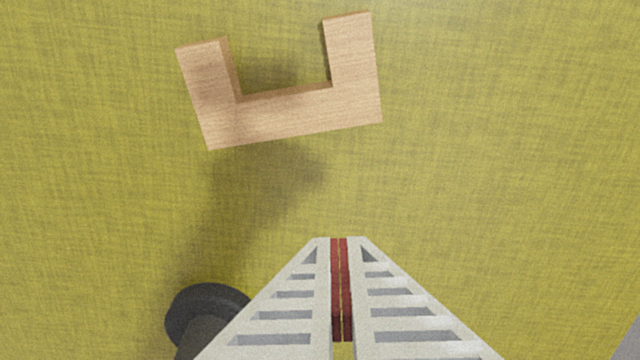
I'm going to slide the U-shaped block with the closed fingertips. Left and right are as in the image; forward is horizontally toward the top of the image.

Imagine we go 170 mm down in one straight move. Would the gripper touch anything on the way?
No
